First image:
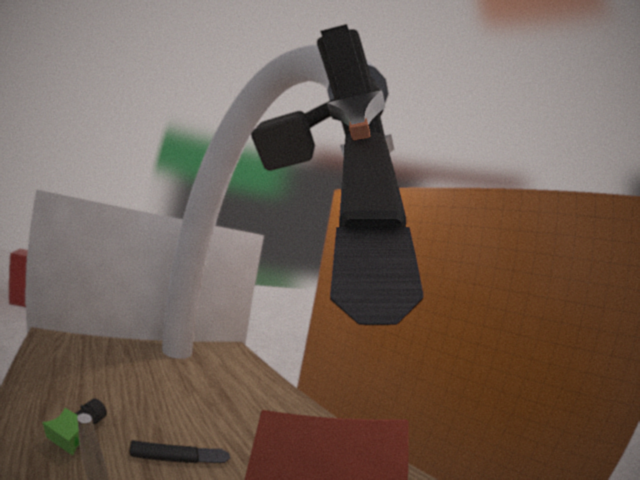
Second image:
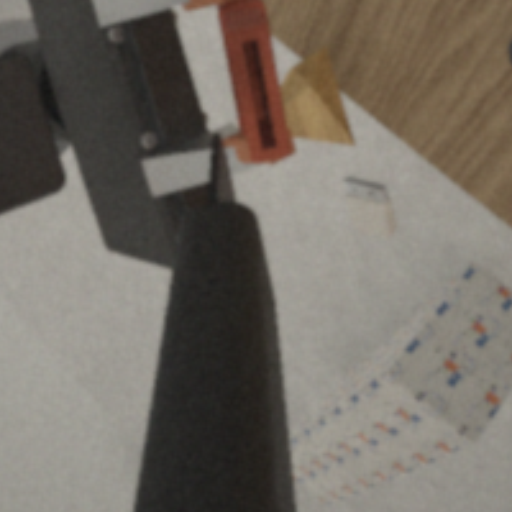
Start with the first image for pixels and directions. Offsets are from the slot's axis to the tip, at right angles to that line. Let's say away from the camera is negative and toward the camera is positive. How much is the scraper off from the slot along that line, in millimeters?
+10 mm
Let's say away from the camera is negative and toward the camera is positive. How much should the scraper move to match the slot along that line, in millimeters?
-10 mm
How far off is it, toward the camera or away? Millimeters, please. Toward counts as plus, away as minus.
+10 mm
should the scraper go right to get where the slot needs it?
no
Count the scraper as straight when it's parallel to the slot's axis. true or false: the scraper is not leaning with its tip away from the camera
false
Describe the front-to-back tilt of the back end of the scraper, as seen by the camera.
Leaning toward the camera
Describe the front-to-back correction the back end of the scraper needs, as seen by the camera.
Leaning away from the camera
